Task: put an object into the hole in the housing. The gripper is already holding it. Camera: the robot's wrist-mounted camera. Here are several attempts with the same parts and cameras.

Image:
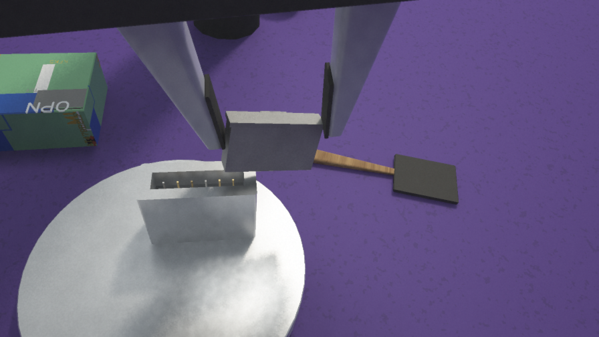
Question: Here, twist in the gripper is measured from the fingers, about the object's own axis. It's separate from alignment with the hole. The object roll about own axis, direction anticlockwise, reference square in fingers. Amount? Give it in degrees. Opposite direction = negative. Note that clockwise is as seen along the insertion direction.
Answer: +13

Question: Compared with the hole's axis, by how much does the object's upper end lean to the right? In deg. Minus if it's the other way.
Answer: +9

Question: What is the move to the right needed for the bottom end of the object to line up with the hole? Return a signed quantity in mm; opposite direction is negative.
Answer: -29.9

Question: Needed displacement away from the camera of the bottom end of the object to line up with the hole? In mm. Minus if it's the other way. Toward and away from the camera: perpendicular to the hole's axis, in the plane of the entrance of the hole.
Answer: -0.9

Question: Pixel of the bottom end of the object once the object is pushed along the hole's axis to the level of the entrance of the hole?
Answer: [266, 174]

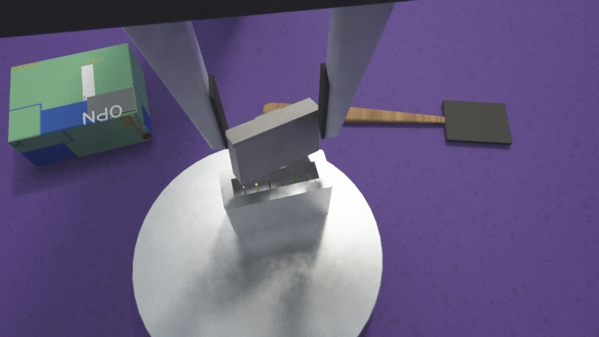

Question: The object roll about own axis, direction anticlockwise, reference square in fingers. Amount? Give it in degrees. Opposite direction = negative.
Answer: +25

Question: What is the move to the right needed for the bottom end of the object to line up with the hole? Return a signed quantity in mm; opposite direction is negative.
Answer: -1.6

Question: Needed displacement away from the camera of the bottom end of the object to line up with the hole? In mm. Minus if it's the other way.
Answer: -3.7

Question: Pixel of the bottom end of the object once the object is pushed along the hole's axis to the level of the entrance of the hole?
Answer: [277, 171]

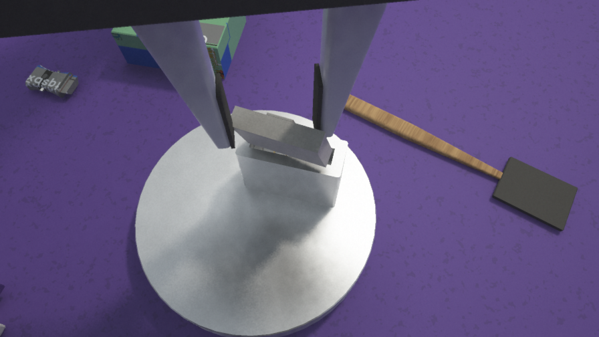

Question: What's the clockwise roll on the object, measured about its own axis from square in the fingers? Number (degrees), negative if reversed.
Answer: +28

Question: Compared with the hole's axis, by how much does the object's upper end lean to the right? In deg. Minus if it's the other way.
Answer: -13

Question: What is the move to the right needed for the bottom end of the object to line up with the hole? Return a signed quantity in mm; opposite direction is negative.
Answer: +1.1

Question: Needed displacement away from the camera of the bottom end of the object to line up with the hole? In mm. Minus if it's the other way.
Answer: +2.8

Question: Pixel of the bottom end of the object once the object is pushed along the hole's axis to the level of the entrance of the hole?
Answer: [289, 153]

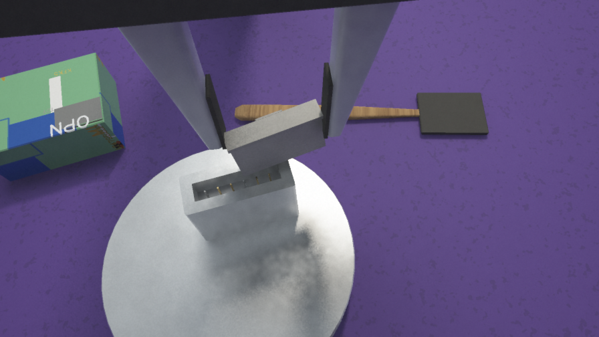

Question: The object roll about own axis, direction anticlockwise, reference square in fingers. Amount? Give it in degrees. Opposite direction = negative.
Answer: +13

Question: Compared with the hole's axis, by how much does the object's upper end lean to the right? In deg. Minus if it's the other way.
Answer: -5

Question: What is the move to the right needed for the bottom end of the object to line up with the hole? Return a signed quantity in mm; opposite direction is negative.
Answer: -23.1

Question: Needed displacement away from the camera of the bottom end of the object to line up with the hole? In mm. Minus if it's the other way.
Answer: -4.7

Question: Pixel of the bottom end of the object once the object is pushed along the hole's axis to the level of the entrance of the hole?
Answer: [283, 158]

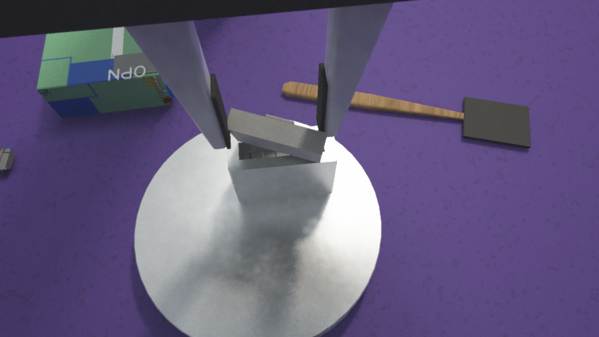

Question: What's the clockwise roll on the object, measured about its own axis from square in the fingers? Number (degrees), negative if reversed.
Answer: +22

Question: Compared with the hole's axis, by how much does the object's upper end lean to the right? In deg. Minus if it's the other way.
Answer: -4

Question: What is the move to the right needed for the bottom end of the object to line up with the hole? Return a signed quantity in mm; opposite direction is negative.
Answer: 0.0

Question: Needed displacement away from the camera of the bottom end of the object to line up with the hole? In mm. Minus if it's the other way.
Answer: 0.0

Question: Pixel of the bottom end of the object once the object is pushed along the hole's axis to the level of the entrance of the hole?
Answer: [281, 147]
